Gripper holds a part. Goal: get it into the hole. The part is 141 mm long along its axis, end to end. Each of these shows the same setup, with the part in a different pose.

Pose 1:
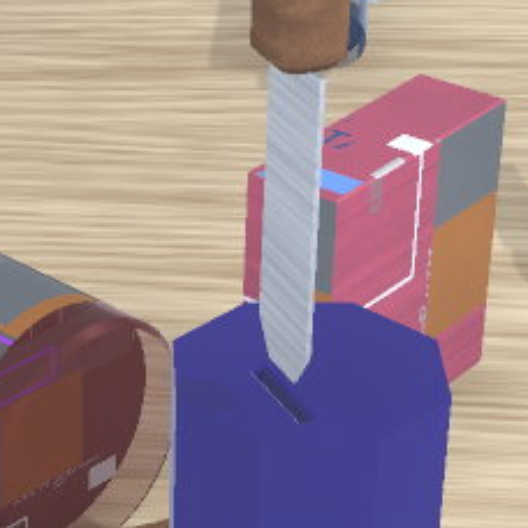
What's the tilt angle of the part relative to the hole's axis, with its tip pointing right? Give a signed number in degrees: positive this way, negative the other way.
0
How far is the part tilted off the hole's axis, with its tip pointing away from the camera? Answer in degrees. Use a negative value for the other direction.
0
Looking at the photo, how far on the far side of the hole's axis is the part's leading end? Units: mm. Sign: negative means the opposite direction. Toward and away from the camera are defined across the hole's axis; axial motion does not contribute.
0
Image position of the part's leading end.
(282, 370)
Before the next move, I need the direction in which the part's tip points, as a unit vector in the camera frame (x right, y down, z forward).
[0.03, 0.86, 0.52]

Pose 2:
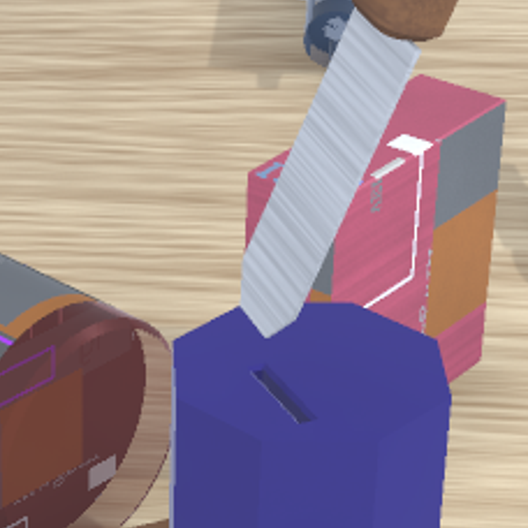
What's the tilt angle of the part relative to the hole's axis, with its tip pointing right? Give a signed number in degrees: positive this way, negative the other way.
-19
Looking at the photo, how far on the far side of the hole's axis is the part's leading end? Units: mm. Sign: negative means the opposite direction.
-3
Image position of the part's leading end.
(253, 321)
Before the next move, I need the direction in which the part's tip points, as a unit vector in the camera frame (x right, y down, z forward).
[-0.30, 0.80, 0.53]

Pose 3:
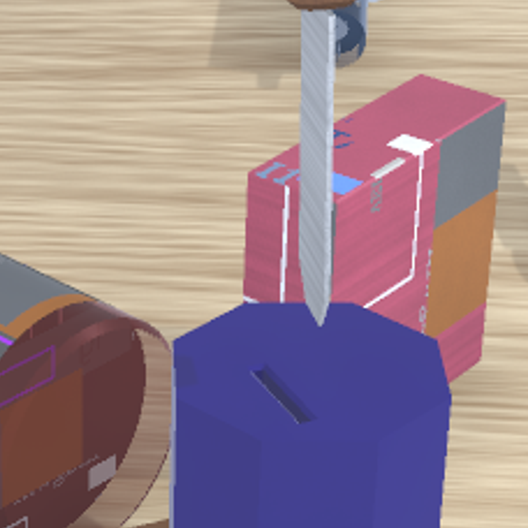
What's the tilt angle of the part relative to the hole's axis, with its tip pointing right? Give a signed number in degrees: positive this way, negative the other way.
+2
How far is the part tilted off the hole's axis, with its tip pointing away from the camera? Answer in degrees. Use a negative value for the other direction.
-2
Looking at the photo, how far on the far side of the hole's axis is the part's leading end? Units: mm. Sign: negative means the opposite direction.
+11
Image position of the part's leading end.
(313, 313)
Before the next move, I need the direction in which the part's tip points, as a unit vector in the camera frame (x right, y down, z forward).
[0.06, 0.87, 0.49]
